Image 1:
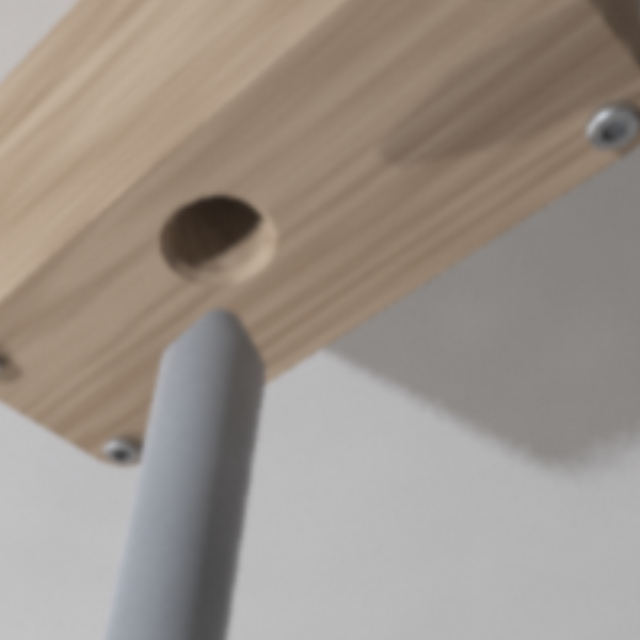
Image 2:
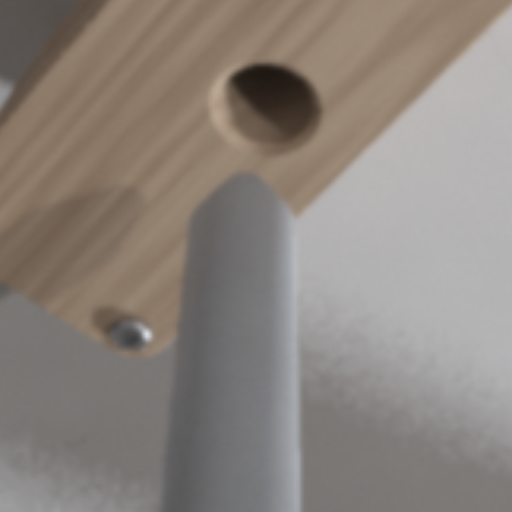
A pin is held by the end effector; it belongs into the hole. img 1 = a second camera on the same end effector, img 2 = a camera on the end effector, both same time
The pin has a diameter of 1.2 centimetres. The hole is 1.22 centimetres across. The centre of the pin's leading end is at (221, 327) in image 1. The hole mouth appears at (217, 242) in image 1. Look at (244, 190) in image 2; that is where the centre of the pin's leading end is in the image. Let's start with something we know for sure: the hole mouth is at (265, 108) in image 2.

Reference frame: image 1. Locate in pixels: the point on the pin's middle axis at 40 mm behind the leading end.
(171, 604)
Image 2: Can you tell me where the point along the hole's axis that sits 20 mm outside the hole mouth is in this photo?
(239, 196)
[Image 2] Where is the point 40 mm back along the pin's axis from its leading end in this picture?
(231, 463)
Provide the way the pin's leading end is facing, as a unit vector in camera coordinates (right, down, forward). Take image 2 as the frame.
[-0.13, -0.51, 0.85]
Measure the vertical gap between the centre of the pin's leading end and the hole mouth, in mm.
15.9 mm
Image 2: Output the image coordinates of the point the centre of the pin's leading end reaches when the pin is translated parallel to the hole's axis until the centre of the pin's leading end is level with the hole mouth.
(264, 121)
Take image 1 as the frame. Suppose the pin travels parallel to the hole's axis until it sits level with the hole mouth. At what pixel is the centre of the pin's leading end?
(220, 230)
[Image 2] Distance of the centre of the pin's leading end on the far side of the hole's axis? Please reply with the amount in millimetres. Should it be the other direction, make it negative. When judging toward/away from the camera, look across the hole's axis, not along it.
1.9
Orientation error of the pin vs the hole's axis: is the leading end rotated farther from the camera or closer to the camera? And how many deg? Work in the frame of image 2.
closer, 1°
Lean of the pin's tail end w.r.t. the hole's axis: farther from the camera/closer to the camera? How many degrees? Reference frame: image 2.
farther, 1°
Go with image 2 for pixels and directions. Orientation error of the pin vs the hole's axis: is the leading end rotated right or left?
left
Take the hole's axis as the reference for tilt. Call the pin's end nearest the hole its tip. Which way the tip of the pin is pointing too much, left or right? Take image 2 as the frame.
It points too much to the left.
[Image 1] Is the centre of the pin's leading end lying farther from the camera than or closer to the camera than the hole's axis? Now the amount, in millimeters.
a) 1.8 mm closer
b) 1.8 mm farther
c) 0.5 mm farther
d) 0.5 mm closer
a
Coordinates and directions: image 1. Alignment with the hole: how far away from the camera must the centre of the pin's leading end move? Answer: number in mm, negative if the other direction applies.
1.8
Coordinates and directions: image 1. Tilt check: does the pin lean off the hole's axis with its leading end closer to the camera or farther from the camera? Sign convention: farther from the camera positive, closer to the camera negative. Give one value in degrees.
4
